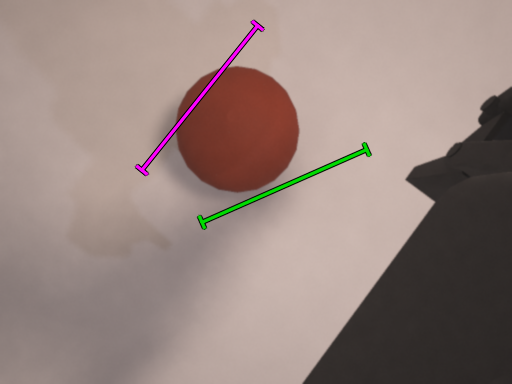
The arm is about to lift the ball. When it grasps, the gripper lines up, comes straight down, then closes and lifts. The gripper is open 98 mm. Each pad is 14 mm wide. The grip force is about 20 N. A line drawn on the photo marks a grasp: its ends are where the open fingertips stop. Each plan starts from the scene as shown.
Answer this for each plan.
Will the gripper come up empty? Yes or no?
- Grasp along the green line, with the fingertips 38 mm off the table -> Yes
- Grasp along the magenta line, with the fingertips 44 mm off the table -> Yes
